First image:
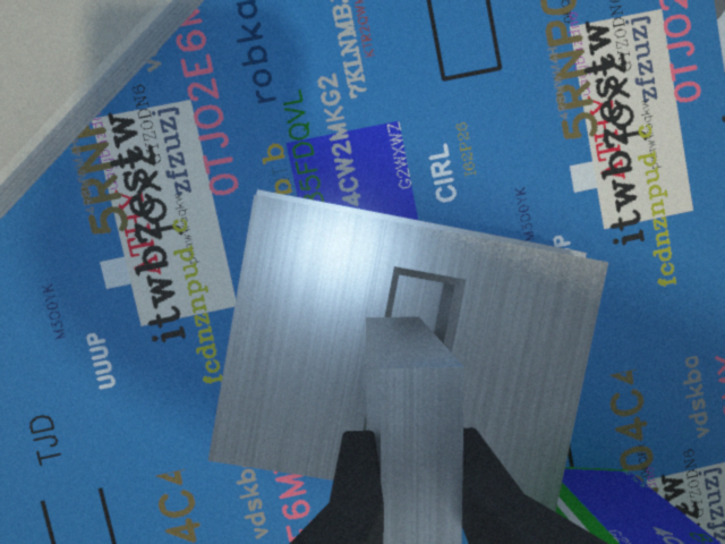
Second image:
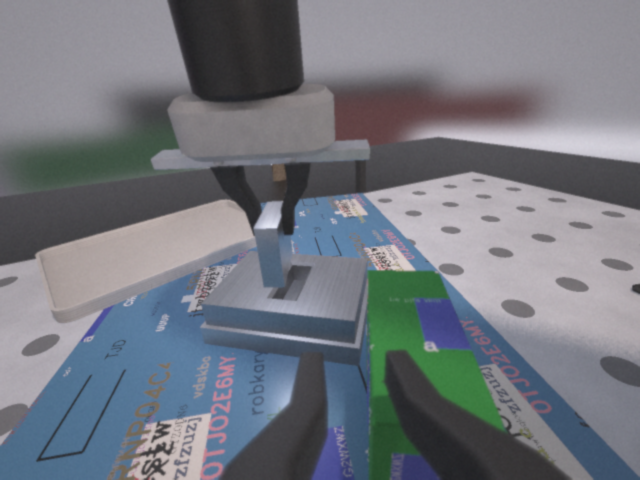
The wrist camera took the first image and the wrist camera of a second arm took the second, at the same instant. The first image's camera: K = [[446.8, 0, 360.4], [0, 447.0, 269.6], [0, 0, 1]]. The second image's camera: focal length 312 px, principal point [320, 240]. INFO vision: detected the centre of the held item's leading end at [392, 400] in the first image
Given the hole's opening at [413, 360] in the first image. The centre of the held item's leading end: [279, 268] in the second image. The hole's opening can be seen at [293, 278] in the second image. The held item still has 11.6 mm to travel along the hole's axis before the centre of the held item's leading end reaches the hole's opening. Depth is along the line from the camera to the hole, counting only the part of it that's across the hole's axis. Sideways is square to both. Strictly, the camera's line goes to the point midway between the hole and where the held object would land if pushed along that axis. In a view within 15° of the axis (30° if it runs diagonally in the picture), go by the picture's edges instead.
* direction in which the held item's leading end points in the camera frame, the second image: [0.06, 0.89, 0.46]
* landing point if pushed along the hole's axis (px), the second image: [281, 284]
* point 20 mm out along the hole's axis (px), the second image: [290, 252]
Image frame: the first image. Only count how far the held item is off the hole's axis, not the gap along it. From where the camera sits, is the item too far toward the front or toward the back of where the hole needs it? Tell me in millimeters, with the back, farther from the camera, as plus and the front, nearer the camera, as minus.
+2.7 mm
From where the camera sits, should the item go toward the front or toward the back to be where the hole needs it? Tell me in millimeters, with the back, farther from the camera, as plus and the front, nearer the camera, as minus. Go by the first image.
-2.7 mm
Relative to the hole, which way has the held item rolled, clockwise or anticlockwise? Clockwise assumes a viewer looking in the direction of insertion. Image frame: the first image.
anticlockwise
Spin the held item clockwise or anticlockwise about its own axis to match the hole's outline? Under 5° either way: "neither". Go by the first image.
clockwise
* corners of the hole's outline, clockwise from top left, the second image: [292, 262], [312, 263], [294, 298], [270, 296]
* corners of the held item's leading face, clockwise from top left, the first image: [365, 317], [418, 316], [418, 479], [366, 481]
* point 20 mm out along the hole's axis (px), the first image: [428, 384]
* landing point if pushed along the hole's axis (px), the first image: [387, 384]
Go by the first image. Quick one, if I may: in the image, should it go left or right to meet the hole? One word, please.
right
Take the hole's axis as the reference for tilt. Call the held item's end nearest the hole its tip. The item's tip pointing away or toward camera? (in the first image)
toward
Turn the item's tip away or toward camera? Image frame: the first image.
away
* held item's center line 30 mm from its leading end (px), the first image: [413, 469]
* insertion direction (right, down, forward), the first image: [-0.05, -0.06, 1.00]
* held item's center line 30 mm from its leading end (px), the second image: [273, 225]
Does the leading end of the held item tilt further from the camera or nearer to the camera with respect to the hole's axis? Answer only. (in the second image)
further
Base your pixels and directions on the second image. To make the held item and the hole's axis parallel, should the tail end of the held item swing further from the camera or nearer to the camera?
further
